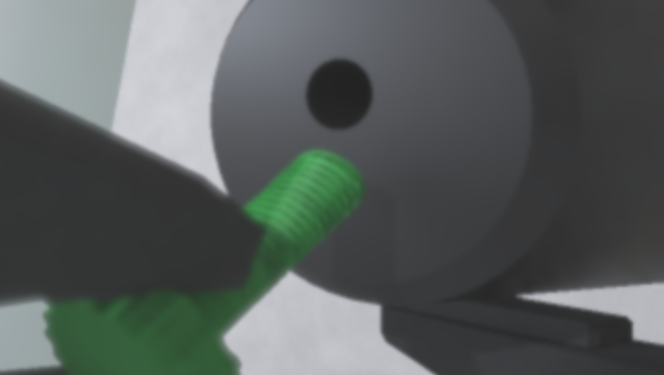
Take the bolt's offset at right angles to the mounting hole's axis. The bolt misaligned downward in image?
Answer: Yes
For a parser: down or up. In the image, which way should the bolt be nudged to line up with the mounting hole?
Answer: up
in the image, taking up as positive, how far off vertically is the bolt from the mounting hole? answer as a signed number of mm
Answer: -7.5 mm
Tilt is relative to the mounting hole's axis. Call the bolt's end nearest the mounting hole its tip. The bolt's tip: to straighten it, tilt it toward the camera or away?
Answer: Toward, by 5°.
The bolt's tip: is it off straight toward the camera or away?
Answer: Away, by 5°.
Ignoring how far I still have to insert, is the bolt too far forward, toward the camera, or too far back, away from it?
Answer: It's too far forward.
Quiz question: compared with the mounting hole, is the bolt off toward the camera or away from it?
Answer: Toward it
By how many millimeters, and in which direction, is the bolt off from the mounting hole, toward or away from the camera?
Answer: 2.7 mm toward the camera
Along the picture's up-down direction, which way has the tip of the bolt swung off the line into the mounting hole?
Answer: Upward
